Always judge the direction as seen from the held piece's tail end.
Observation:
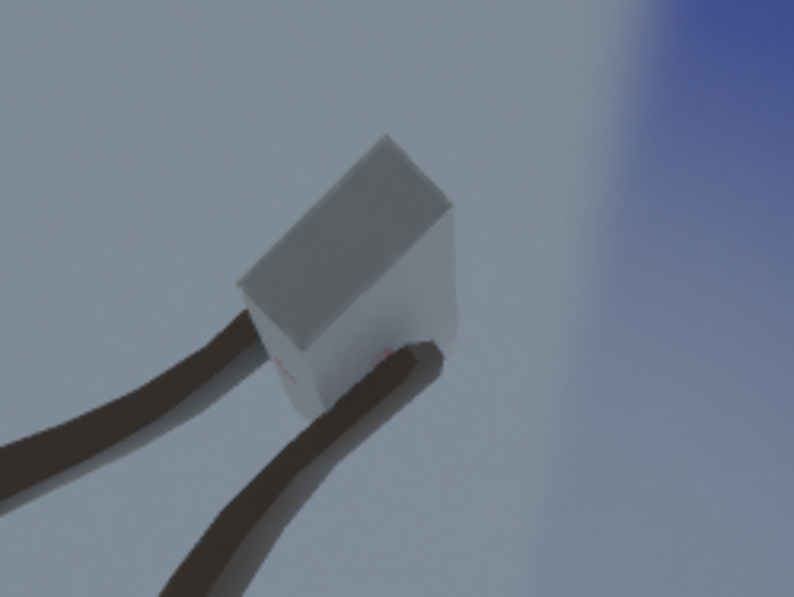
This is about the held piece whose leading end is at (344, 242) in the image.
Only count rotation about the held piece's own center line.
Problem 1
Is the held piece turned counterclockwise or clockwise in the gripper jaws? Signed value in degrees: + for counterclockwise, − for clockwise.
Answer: -9

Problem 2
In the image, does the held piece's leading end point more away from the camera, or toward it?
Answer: toward

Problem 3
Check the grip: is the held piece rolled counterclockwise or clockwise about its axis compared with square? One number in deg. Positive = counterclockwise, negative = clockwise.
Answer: -9
